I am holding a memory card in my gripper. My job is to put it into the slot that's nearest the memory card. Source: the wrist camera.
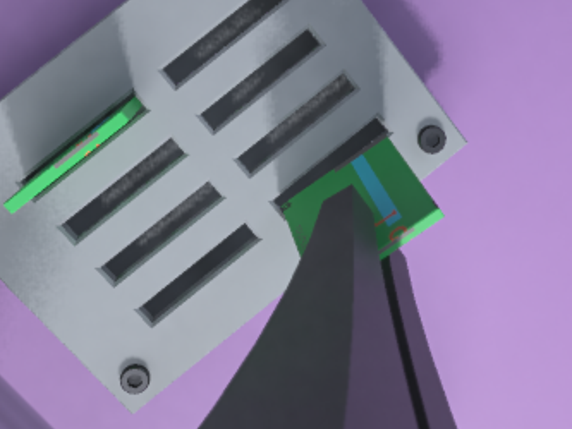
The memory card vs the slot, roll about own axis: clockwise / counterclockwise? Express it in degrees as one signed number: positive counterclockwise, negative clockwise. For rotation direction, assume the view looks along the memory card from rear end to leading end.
-2.7
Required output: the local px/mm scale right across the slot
5.2
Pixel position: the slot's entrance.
[331, 166]
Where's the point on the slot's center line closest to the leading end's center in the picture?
[333, 168]
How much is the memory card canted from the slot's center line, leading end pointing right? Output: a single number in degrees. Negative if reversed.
-5.0
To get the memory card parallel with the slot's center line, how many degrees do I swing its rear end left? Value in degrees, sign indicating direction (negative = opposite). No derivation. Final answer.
5.0
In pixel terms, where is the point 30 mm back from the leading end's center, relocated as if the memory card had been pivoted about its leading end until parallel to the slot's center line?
[361, 204]
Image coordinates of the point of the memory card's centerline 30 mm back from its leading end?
[376, 249]
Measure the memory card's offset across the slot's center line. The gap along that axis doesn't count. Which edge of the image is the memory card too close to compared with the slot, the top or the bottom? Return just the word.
bottom
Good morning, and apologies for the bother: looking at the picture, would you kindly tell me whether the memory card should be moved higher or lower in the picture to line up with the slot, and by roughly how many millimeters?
Higher, by 0.8 mm
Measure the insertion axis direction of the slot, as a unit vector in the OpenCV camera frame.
[-0.19, -0.18, 0.97]
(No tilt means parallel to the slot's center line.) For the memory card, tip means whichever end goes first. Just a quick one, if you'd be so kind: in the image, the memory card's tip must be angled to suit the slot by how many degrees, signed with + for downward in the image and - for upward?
+14.6°
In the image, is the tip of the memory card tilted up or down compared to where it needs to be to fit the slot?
up
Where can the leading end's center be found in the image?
[335, 172]
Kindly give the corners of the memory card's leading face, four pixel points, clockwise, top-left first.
[280, 205], [385, 132], [390, 140], [286, 212]
